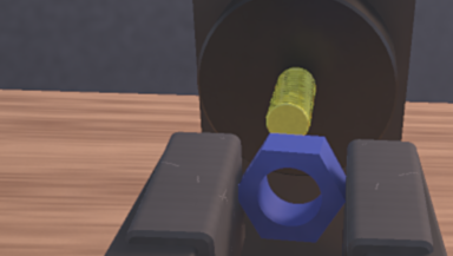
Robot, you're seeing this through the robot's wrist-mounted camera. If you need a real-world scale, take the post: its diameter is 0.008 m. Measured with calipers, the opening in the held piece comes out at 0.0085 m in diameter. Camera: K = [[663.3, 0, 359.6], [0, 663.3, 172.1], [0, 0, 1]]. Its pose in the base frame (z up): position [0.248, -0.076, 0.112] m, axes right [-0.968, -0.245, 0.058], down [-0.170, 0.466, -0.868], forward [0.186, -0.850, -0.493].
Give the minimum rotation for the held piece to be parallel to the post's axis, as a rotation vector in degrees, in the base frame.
[-6, -2, 3]
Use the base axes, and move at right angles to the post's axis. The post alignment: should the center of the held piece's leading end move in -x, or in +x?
+x
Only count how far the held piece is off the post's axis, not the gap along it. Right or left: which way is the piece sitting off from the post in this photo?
right
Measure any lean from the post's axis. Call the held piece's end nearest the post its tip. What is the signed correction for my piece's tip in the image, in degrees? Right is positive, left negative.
-3.9°
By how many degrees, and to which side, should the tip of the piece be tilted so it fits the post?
3.9° to the left
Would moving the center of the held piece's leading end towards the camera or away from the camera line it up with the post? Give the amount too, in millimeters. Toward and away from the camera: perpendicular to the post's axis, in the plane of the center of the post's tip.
away, 5 mm
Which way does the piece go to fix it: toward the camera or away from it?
Away from the camera, 5 mm.
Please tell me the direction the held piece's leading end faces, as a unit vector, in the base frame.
[0.19, -0.97, -0.12]
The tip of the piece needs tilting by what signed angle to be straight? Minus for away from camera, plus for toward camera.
+6.1°
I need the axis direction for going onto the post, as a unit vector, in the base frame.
[0.24, -0.97, 0.00]
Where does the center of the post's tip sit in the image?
(287, 123)
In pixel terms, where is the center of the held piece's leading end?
(296, 177)
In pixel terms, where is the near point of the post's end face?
(291, 104)
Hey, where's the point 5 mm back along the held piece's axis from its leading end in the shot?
(291, 191)
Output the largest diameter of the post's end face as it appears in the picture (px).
43 px
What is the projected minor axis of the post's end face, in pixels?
38 px
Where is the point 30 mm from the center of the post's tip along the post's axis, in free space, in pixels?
(266, 215)
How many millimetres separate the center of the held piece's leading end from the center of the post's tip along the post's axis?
27 mm
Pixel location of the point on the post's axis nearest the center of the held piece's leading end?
(268, 204)
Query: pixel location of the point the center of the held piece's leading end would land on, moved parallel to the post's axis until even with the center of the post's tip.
(310, 100)
